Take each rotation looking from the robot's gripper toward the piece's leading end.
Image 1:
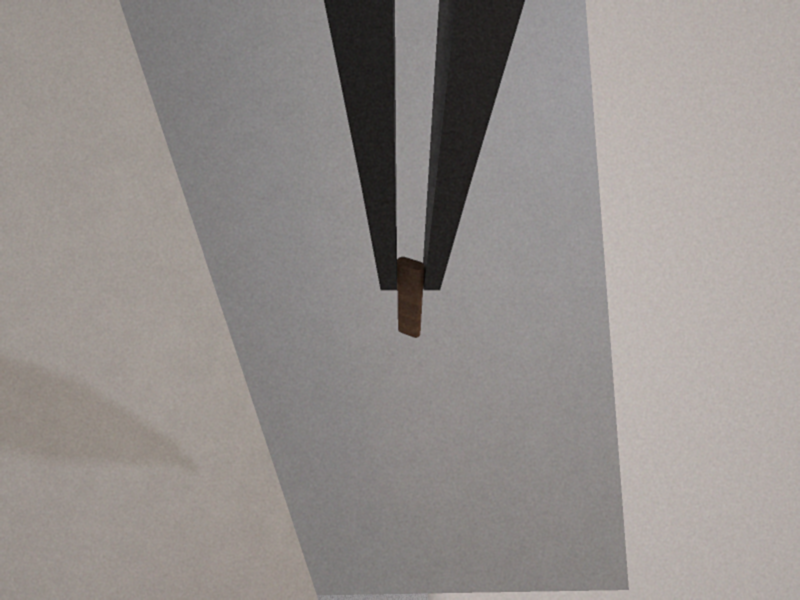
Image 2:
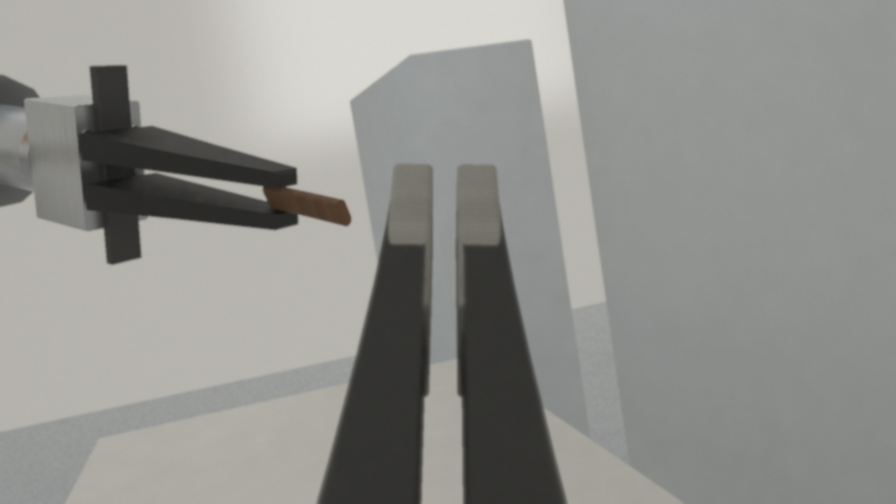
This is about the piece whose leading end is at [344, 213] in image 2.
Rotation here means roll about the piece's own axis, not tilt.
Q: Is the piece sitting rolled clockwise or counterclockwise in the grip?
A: Clockwise
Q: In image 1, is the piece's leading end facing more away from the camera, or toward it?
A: Away
